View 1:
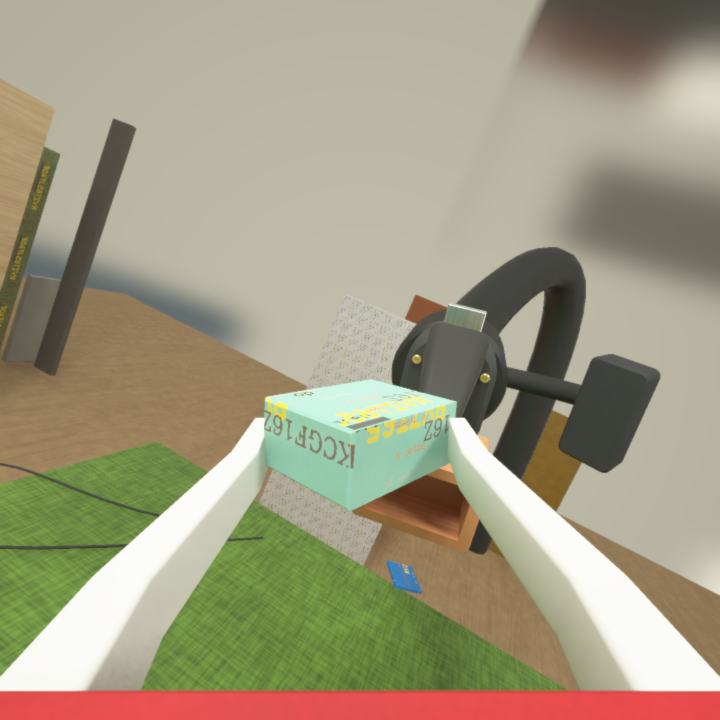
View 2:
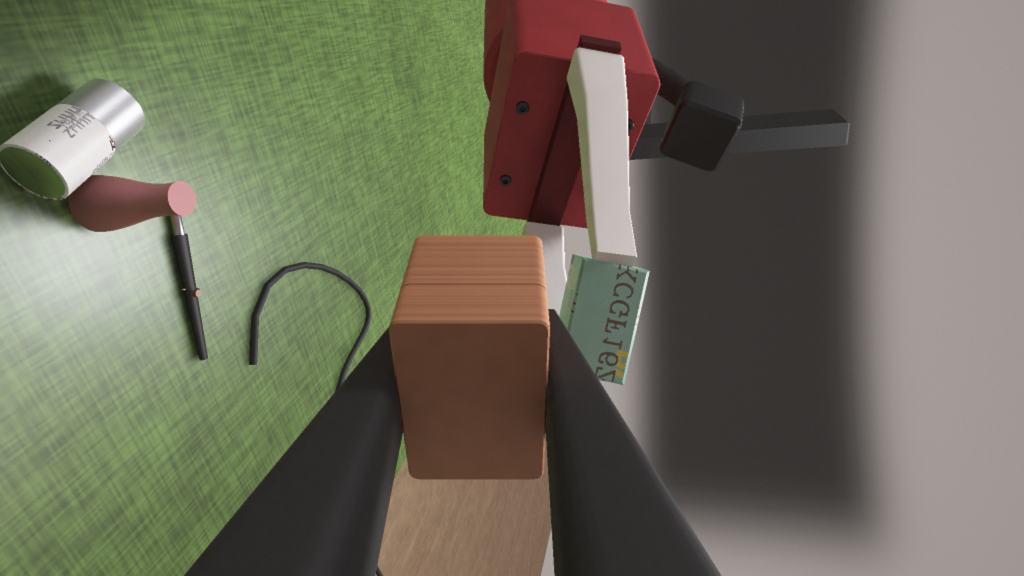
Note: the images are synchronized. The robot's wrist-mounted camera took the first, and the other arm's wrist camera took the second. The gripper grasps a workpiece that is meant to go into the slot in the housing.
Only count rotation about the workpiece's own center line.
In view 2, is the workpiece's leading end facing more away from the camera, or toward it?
Toward

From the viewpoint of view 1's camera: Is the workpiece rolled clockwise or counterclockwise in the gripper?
Clockwise
